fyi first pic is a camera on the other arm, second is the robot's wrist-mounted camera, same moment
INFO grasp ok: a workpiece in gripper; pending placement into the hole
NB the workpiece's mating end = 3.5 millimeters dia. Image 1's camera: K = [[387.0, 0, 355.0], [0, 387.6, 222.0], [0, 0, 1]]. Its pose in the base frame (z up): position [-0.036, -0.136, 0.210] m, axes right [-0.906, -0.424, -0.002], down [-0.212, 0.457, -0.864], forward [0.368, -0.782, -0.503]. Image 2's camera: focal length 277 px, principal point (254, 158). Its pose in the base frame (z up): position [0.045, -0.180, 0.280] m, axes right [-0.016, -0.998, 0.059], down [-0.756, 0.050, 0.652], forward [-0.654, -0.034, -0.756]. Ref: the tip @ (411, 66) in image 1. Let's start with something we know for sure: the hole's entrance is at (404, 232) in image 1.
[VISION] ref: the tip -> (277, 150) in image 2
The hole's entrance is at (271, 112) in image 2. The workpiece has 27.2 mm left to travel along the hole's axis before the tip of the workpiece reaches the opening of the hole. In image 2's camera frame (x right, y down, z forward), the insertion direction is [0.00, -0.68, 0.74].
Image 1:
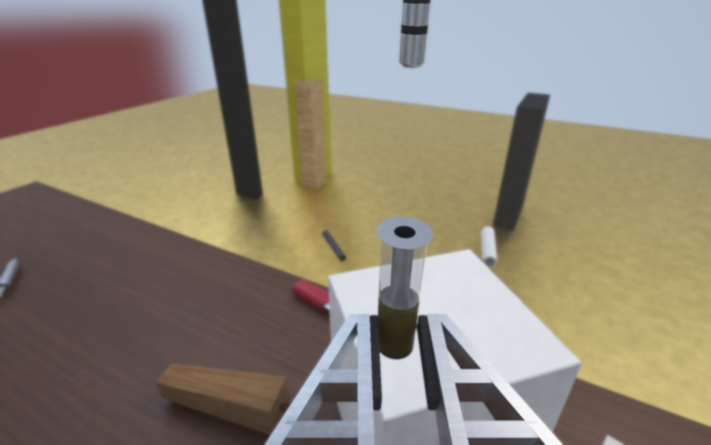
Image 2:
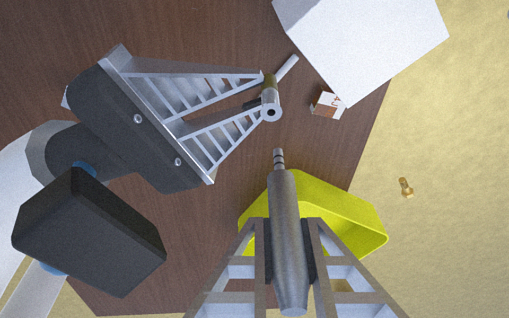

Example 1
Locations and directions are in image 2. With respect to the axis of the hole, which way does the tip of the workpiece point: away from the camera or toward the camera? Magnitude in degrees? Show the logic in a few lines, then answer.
Tip at (277, 150)
50 mm back along its center line: (291, 292)
If it were straight, that would be at (290, 292)
The difference has a component of 0.5 px away from the camera
At about 1.76 px/mm, that's 0.5 / 1.76 = 0.3 mm
Its rear end leans asin(0.3 / 50) = 0° that way
Answer: 0°
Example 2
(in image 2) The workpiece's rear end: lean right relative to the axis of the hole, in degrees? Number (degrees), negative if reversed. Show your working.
Tip at (277, 150)
50 mm back along its center line: (291, 292)
If it were straight, that would be at (290, 292)
The difference has a component of 1.3 px right
At about 4.34 px/mm, that's 1.3 / 4.34 = 0.3 mm
Its rear end leans asin(0.3 / 50) = 0° that way
Answer: 0
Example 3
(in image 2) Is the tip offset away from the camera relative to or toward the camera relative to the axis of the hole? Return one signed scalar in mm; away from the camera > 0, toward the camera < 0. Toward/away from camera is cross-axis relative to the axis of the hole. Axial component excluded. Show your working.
Image 2: tip at (277, 150), hole at (271, 112)
Image 1: tip at (411, 66), hole at (404, 232)
Let g be the gap along the axis, d the offset away from image 2's camera, and s the offset to the right in image 2
s ≈ 1.3 mm
In image 2 it looks 13.8 mm out along the axis: 0.55 g + 0.84 d - 0.01 s = 13.8
In image 1 it looks 23.0 mm out along the axis: 0.82 g - 0.1 d + 0.57 s = 23.0
Solving: g = 27.0 mm, d = -1.2 mm
Answer: -1.2
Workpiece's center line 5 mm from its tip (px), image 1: (414, 26)
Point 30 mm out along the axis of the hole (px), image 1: (421, 46)
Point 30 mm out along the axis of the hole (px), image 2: (274, 158)
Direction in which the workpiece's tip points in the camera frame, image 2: [0.00, -0.68, 0.73]
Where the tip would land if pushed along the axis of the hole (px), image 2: (273, 109)
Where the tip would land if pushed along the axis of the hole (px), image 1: (398, 226)
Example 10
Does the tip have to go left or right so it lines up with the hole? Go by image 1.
Right
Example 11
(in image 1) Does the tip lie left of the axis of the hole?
Yes
